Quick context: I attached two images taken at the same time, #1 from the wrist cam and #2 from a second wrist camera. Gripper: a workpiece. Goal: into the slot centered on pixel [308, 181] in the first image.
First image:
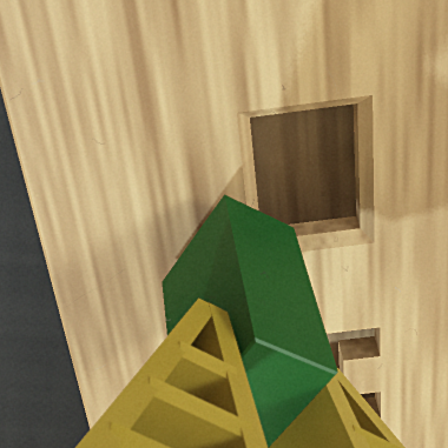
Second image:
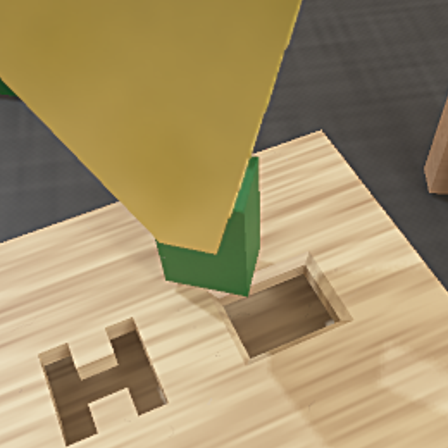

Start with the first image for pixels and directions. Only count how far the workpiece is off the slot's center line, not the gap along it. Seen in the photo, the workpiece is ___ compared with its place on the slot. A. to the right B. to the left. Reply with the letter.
B
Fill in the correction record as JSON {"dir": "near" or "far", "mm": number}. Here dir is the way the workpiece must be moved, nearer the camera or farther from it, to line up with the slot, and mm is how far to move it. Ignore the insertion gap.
{"dir": "near", "mm": 7}
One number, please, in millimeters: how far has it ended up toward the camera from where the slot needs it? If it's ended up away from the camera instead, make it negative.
-7 mm
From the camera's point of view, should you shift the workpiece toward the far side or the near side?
The near side
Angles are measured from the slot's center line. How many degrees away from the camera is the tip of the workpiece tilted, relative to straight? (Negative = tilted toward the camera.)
-3.7°
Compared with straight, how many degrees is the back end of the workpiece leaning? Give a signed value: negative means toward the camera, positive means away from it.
+3.7°
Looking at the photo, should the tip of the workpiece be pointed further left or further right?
It should be pointed further right.
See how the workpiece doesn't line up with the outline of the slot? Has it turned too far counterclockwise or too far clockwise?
clockwise
